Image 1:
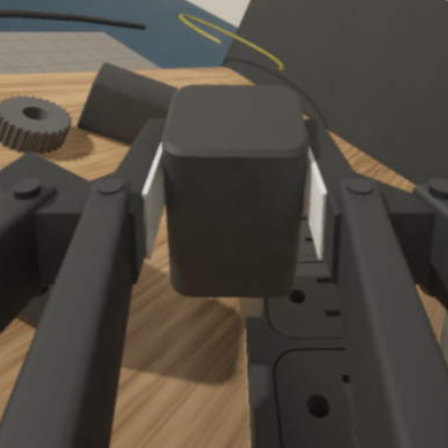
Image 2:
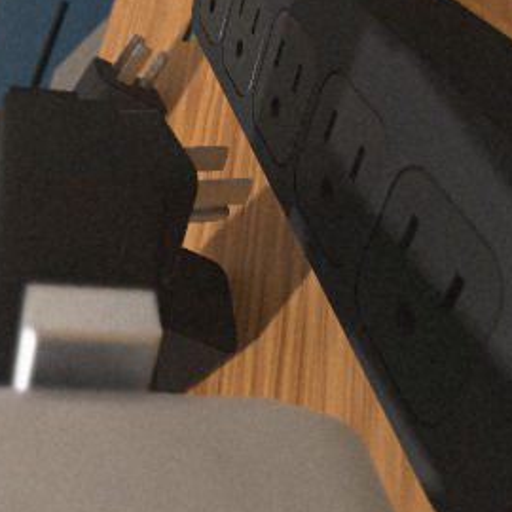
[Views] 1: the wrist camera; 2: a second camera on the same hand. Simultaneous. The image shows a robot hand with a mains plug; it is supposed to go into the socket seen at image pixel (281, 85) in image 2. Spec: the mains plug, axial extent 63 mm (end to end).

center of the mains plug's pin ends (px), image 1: (232, 293)
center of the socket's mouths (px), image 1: (315, 296)
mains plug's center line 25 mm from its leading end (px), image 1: (233, 230)
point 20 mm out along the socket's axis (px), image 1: (317, 240)
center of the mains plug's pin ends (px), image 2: (231, 191)
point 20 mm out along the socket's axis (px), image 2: (198, 77)
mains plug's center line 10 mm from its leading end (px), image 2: (193, 193)
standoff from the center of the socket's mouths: 7.5 mm
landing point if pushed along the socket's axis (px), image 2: (261, 193)
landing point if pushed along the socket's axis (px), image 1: (232, 314)
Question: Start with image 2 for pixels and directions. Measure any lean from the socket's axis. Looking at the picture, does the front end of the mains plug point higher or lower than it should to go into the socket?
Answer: higher
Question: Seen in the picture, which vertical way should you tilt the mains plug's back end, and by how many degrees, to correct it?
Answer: Up, 5.2°
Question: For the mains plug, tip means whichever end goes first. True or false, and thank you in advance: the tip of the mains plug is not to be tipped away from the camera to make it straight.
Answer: True
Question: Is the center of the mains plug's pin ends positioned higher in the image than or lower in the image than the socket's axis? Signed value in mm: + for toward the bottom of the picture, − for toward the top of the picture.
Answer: 25.7
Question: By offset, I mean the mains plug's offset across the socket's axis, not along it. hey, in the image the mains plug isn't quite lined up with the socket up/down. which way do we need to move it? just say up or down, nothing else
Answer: up
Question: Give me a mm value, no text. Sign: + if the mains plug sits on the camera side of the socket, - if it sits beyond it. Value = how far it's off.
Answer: -8.0
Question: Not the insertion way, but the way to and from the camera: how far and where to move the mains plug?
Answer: 8.0 mm closer to the camera
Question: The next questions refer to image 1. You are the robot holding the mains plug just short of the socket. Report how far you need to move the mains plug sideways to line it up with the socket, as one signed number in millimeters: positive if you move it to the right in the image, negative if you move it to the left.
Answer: +25.2 mm
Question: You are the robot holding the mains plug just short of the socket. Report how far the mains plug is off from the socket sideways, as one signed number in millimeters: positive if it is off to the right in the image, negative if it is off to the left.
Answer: -25.2 mm
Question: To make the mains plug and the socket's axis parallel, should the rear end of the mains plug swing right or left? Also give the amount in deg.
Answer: 2.0 degrees left
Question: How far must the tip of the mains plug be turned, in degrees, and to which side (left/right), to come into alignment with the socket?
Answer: 2.0 degrees, right
